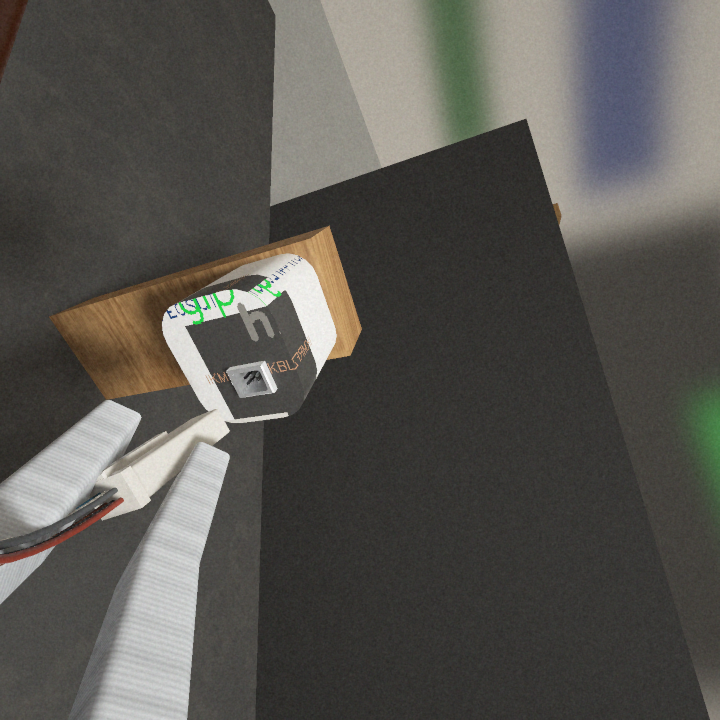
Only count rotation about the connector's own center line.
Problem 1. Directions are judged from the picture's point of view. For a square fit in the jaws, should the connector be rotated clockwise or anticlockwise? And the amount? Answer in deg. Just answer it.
29.4° anticlockwise

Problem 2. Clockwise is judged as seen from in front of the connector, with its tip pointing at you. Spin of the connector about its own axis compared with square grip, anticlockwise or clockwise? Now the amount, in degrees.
29.4° anticlockwise

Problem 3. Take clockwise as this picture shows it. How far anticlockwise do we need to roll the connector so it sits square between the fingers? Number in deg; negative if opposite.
29.4

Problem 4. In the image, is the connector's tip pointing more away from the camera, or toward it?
away

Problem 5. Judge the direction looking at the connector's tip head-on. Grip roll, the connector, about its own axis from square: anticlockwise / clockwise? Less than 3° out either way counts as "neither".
anticlockwise
